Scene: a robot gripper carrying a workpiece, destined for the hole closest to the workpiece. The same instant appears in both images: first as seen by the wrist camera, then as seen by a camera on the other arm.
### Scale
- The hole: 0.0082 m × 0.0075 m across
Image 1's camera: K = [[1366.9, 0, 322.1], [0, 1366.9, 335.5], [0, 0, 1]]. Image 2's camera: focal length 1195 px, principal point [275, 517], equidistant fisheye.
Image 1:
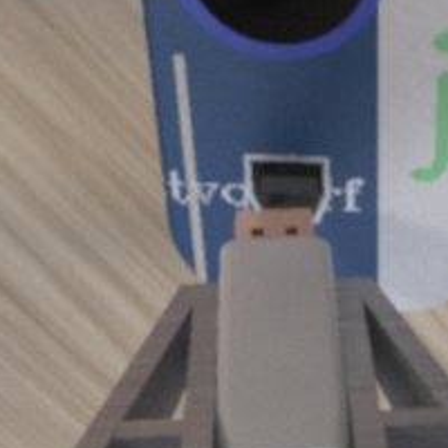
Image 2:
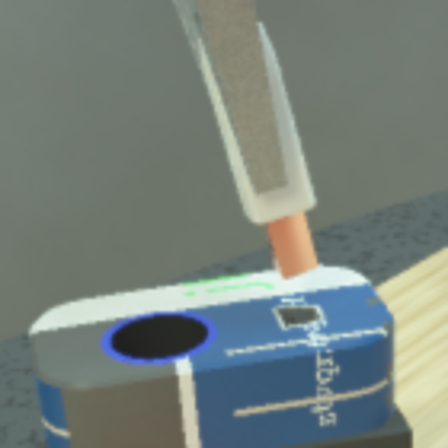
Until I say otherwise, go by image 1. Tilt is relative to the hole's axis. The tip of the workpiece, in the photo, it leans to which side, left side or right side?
left
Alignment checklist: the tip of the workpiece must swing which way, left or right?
right
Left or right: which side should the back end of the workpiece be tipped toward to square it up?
Left
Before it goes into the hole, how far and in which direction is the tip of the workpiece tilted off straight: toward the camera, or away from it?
12.1° away from the camera
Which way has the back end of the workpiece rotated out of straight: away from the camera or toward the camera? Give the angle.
Toward the camera, 12.1°
